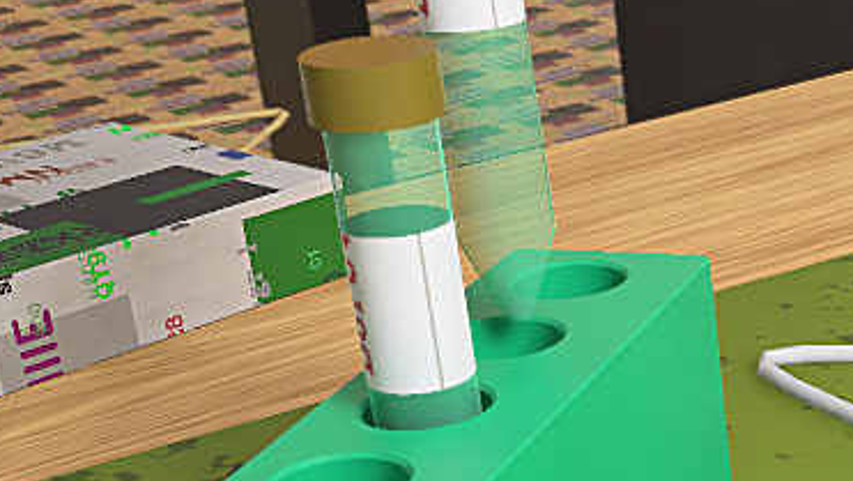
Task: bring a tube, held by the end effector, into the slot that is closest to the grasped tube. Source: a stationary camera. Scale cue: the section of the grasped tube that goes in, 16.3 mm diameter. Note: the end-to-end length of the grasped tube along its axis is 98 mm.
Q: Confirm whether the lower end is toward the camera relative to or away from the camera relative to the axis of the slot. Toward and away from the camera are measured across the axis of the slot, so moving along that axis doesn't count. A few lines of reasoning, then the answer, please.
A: Lower end at [519, 318], slot at [502, 337]
Gap along the axis ≈ 1.6 mm
Pushed straight in, it lands at [520, 327]
Its miss has a component of 7.6 px away from the camera
Scale that way ≈ 2.02 px/mm
Offset = 7.6 / 2.02 = 3.8 mm
So: away

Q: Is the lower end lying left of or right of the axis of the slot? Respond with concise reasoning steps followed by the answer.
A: Lower end at [519, 318], slot at [502, 337]
Gap along the axis ≈ 1.6 mm
Pushed straight in, it lands at [520, 327]
Its miss has a component of 19.7 px right
Scale that way ≈ 6.13 px/mm
Offset = 19.7 / 6.13 = 3.2 mm
So: right

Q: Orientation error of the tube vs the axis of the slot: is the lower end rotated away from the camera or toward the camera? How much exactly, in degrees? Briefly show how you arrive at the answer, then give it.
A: If it were straight, the tube would be seen about 71° from end-on
It's seen about 75° from end-on
Its tail end leans 75 - 71 = 4° away from the camera, so its lower end points toward the camera
So: toward, 4°
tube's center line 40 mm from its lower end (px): [481, 77]
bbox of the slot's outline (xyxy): [441, 316, 562, 358]
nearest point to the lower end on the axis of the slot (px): [500, 327]
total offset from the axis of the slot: 5.0 mm
